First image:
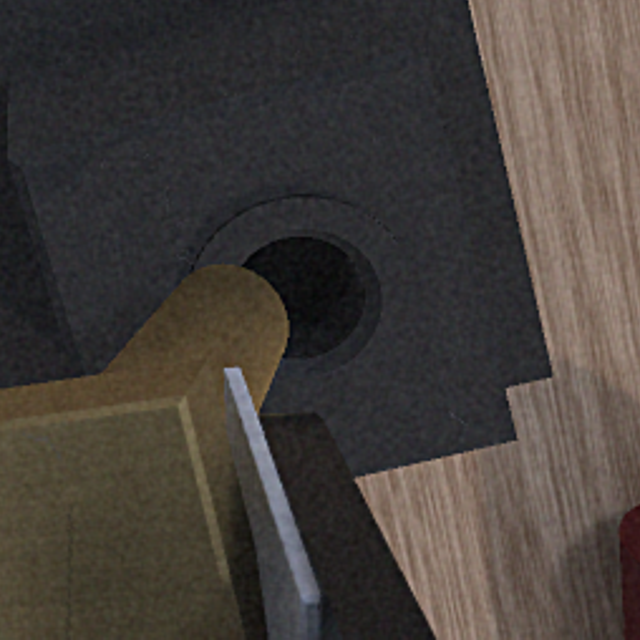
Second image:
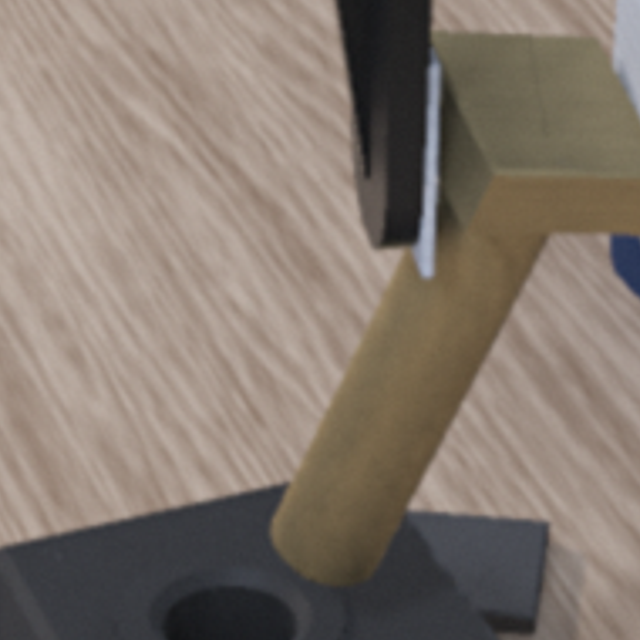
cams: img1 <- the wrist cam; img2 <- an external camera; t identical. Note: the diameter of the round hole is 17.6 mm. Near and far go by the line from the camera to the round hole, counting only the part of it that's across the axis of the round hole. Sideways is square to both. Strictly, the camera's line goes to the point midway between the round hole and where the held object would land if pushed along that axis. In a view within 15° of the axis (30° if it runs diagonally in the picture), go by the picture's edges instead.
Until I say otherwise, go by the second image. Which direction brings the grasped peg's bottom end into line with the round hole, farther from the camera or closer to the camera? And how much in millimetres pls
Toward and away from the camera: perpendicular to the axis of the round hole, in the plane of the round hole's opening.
2.2 mm farther
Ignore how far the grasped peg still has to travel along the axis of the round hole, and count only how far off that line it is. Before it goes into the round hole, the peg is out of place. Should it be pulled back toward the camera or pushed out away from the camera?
Pushed out
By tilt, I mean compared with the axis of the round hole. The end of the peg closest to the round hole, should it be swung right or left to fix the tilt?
It should be swung right.
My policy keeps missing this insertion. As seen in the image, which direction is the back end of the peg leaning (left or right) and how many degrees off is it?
Right, 18.9 degrees
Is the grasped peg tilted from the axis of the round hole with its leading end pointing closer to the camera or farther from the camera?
Farther
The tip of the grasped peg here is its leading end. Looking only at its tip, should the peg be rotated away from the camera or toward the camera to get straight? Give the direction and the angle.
Toward the camera, 9.9°
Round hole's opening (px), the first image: (300, 304)
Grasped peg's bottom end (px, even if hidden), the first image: (229, 319)
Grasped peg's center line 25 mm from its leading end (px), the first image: (193, 377)
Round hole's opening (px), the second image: (230, 615)
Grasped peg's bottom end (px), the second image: (319, 553)
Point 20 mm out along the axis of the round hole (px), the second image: (229, 487)
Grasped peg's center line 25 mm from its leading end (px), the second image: (388, 417)
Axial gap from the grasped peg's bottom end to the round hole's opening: 11.4 mm
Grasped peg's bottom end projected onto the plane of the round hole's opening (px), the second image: (319, 625)
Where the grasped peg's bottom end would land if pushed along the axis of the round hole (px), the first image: (215, 280)
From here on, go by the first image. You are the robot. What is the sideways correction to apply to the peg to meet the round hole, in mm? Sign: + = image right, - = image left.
+8.9 mm
